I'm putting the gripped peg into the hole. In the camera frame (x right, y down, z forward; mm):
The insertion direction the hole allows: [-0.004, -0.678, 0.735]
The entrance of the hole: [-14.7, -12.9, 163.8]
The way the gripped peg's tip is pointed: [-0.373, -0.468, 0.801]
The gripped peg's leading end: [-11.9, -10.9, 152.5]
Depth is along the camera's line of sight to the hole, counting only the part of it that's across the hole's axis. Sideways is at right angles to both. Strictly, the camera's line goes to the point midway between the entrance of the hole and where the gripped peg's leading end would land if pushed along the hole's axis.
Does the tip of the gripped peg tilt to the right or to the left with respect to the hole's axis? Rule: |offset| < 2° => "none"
Left
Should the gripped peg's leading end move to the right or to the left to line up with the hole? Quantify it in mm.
2.0 mm left
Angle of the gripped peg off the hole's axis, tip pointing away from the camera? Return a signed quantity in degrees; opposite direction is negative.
+15
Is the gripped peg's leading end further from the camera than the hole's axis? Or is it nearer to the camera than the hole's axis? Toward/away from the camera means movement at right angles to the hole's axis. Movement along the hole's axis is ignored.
Nearer
